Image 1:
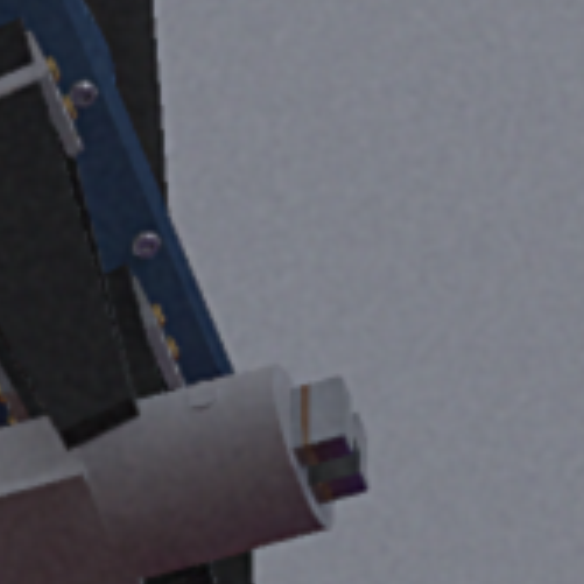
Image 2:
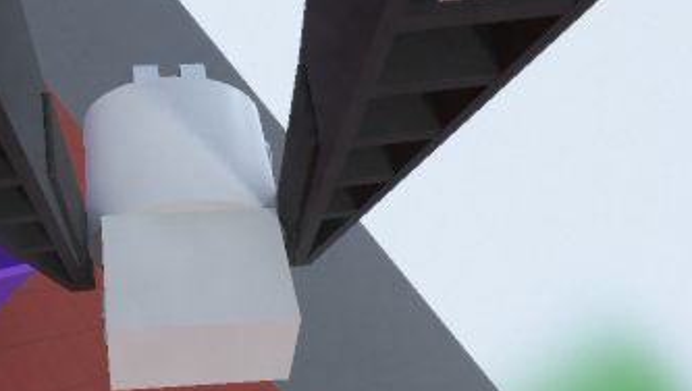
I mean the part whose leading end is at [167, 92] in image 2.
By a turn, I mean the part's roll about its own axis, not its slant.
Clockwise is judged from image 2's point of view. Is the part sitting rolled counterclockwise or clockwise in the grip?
Clockwise
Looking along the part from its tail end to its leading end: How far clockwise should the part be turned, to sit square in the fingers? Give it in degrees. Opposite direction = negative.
-5
